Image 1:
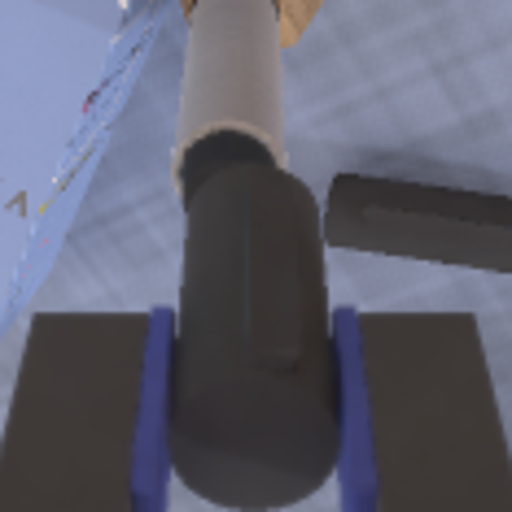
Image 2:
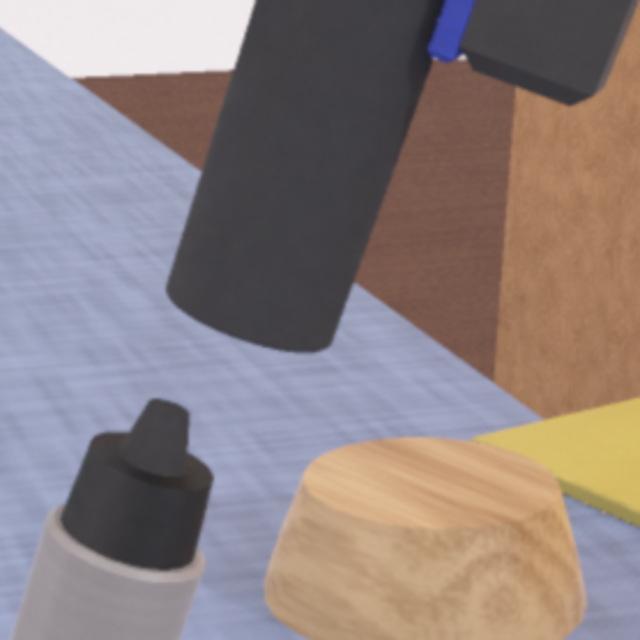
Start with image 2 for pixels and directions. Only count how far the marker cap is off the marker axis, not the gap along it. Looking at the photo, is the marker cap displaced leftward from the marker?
No
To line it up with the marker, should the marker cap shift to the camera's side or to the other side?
the camera's side
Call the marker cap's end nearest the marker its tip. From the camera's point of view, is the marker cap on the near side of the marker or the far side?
The far side.
